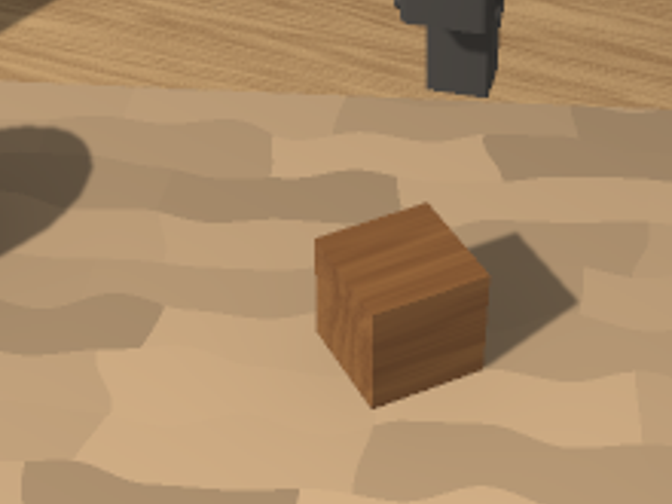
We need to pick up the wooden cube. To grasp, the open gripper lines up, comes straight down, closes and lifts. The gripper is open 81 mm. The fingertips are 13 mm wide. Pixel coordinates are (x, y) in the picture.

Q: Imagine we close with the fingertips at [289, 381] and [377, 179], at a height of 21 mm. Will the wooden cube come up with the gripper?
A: No
